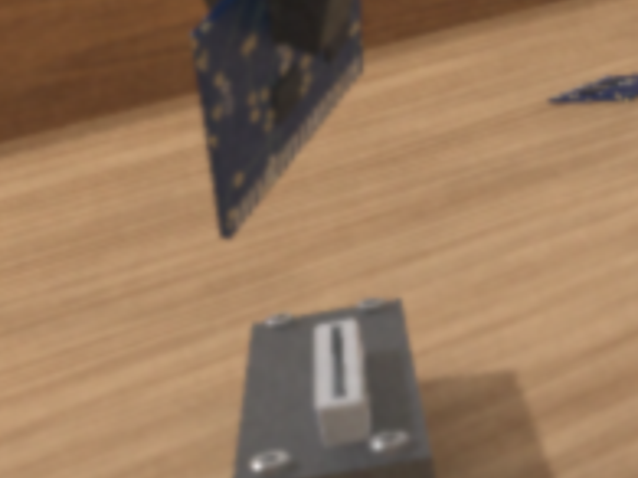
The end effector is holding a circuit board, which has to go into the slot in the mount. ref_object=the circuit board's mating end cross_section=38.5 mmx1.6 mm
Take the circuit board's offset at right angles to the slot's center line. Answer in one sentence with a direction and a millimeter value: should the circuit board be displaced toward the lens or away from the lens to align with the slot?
It should be displaced 6.5 mm away from the lens.
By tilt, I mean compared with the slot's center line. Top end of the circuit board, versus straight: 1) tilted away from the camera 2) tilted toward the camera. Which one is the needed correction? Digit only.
1
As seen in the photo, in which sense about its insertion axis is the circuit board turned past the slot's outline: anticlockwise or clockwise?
clockwise
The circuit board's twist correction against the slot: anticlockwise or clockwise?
The twist correction is anticlockwise.
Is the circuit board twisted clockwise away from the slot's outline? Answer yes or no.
Yes
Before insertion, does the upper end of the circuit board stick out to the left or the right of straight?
right
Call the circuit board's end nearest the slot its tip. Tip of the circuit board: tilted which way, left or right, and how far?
5° to the left
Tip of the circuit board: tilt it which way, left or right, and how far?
5° to the right
